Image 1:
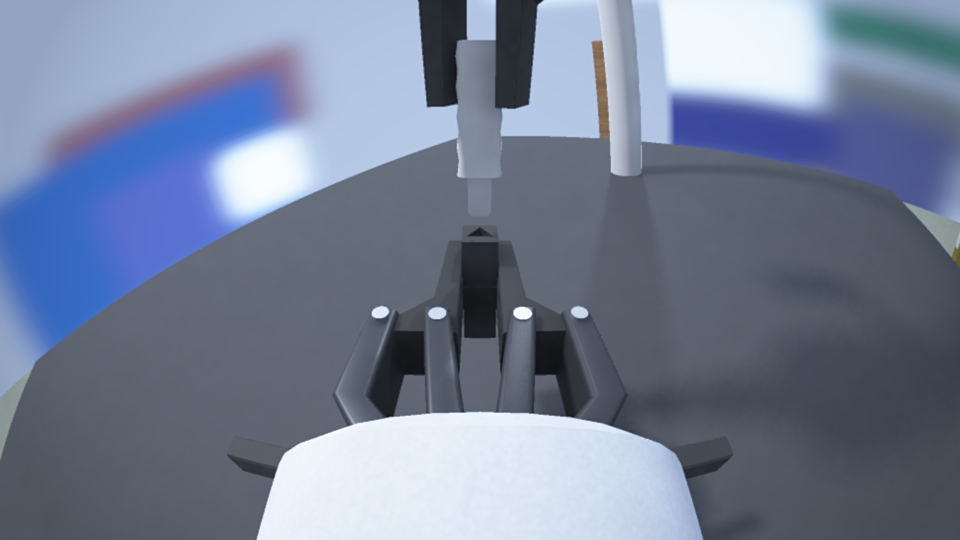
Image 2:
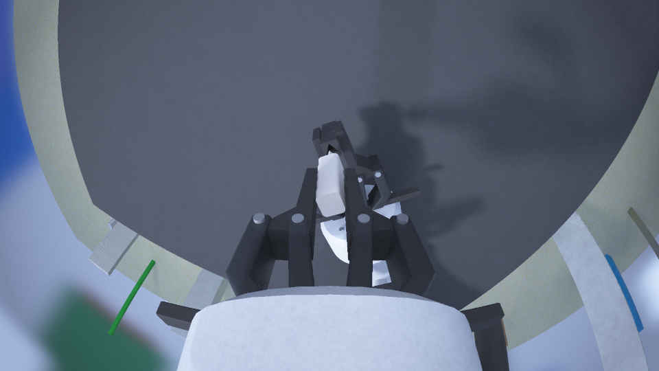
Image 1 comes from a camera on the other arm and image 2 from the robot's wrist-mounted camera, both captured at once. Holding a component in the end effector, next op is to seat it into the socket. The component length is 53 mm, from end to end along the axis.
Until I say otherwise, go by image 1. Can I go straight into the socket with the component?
Yes. It's lined up and straight, so push it straight in.
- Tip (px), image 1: (479, 214)
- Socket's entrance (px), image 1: (479, 233)
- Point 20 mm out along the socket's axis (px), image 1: (479, 173)
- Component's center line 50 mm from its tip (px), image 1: (479, 52)
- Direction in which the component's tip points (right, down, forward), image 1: [0.00, 0.86, 0.50]
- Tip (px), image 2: (331, 154)
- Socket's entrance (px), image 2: (331, 149)
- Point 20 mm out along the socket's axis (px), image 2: (331, 164)
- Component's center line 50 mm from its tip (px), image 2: (330, 201)
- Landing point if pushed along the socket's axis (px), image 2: (331, 150)
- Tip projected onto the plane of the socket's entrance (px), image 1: (479, 233)
